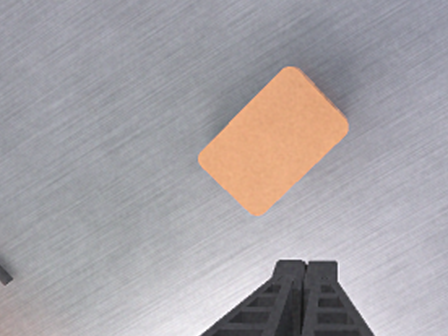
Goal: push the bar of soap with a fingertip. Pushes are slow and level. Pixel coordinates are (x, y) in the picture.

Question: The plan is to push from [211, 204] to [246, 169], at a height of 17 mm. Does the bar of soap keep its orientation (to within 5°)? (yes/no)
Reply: yes
